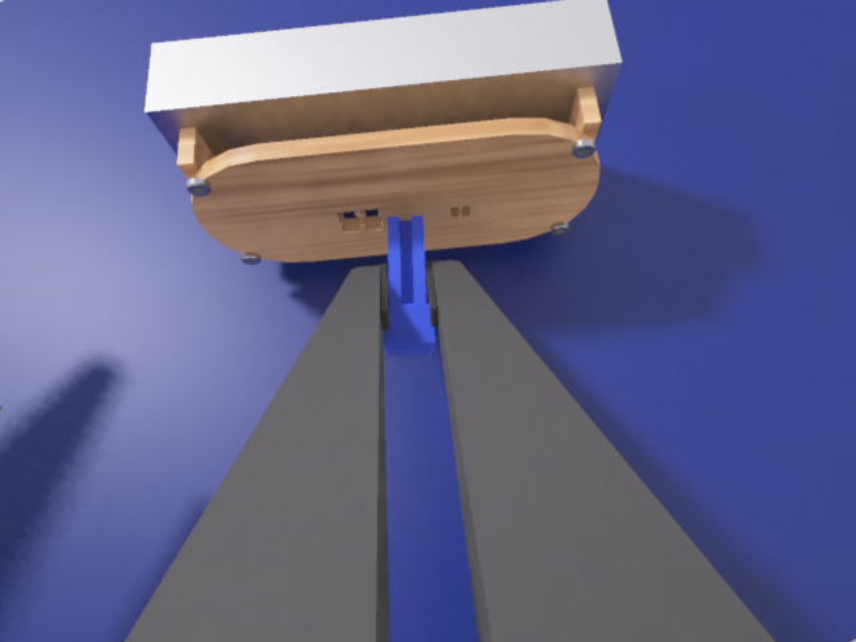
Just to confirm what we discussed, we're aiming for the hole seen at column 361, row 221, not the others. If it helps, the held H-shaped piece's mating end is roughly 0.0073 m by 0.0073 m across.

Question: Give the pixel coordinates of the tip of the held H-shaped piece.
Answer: (405, 222)
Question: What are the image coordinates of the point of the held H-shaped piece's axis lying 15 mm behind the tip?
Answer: (407, 291)
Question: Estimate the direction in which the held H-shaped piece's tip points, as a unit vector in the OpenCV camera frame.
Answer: [-0.03, -0.97, 0.22]
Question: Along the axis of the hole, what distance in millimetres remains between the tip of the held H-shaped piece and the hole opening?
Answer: 2.7 mm
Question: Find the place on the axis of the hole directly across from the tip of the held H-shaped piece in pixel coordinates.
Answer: (361, 232)
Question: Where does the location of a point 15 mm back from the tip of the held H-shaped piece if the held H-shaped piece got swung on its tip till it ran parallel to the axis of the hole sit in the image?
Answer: (410, 288)
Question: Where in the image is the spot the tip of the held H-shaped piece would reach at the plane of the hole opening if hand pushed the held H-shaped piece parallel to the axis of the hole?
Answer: (404, 211)
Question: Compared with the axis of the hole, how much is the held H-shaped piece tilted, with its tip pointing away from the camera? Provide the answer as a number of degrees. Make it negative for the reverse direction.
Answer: -8
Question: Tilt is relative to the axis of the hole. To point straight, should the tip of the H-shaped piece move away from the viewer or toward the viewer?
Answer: away
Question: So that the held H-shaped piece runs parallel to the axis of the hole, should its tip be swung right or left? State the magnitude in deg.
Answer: 2° left
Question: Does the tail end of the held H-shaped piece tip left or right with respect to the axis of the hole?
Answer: Left
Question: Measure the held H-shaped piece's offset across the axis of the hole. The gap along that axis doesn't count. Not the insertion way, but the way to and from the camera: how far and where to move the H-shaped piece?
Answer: 3.2 mm farther from the camera
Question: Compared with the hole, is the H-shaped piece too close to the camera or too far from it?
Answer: Too close
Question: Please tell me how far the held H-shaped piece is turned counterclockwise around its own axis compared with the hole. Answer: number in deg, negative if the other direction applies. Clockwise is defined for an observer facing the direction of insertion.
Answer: -3
